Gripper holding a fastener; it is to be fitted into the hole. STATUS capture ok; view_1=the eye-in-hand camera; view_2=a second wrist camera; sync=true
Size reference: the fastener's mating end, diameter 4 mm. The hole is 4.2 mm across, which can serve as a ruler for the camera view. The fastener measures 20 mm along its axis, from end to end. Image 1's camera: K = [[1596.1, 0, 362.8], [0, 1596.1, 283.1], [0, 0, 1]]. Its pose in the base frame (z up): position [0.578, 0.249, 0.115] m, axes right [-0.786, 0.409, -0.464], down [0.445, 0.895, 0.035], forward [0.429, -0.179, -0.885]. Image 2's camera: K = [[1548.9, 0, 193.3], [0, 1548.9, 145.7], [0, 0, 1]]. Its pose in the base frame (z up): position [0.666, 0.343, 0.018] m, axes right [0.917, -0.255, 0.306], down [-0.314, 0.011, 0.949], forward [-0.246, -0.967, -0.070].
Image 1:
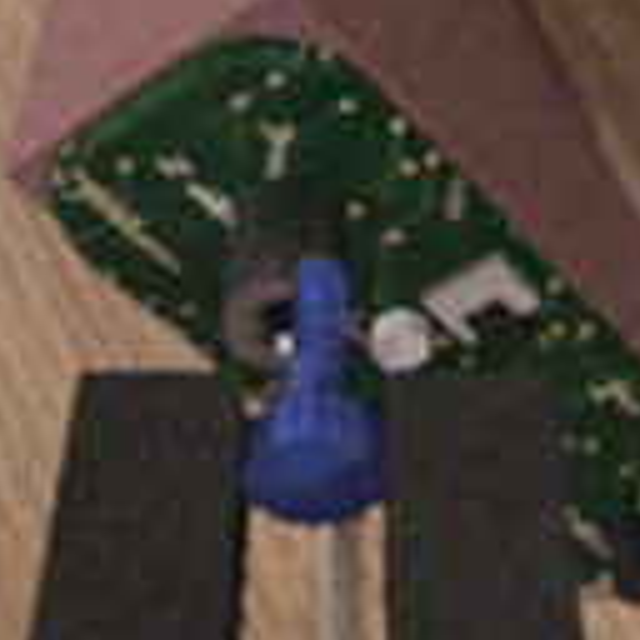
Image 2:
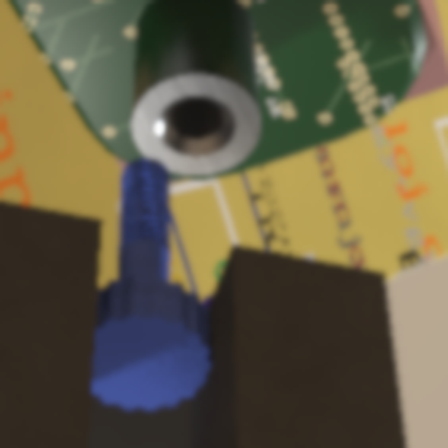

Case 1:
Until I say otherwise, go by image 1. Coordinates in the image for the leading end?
(319, 274)

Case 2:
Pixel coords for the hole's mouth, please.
(287, 326)

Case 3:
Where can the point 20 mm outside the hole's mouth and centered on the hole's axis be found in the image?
(277, 535)

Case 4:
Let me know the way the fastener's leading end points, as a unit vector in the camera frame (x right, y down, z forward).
[0.00, -0.69, 0.72]

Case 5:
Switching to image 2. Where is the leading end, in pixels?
(145, 175)

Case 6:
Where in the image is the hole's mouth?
(196, 126)

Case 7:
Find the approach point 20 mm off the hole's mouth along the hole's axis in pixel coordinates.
(200, 313)

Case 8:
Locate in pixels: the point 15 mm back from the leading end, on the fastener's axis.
(143, 312)

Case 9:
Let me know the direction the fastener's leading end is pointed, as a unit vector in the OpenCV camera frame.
[-0.01, -0.64, 0.77]

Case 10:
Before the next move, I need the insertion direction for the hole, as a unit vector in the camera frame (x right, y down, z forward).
[-0.01, -0.64, 0.77]

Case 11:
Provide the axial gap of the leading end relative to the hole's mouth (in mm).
0.1 mm

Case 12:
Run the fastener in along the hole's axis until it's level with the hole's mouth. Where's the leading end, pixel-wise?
(146, 174)

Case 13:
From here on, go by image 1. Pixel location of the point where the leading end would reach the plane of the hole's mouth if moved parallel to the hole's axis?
(319, 273)

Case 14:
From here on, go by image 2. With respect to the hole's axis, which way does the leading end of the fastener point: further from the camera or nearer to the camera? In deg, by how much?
0°

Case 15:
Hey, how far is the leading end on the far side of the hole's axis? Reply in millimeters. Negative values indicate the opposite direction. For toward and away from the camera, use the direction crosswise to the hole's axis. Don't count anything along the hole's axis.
4.8

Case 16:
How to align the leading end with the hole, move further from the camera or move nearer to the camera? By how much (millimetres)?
nearer, 4.8 mm
